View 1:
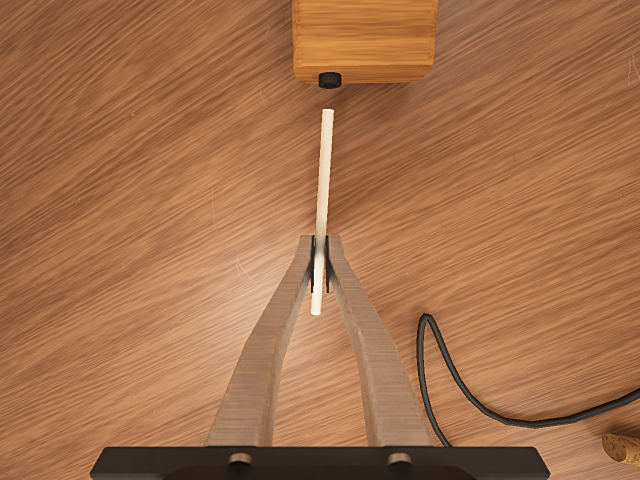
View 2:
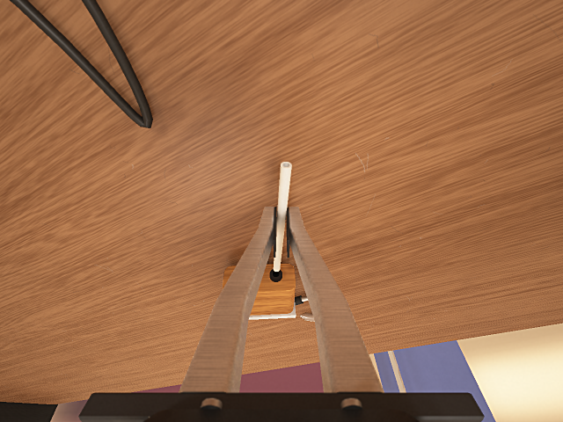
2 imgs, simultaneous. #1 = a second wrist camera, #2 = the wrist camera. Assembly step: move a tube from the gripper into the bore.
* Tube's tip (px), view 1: (328, 110)
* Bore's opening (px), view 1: (329, 85)
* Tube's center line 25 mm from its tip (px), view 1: (325, 159)
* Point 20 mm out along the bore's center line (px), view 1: (329, 126)
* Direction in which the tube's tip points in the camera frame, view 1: [0.06, -0.98, -0.21]
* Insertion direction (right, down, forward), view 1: [0.00, -0.97, -0.24]
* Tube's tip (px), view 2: (276, 268)
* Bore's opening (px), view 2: (276, 273)
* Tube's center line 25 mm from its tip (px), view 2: (277, 254)
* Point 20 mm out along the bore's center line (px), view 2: (275, 262)
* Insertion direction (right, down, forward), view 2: [0.00, 0.68, 0.73]
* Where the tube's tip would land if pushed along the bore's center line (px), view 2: (276, 275)
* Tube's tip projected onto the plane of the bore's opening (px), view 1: (328, 84)

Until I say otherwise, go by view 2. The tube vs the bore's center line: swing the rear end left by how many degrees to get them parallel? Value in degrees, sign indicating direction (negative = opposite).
3.3

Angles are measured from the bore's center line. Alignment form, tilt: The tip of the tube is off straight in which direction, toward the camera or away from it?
The tip is off straight by 2.0° away from the camera.

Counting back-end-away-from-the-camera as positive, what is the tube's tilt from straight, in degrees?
-2.0 degrees

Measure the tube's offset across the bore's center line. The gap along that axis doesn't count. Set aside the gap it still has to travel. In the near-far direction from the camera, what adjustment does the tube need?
Move it farther from the camera.

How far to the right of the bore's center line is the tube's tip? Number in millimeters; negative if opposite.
0.7
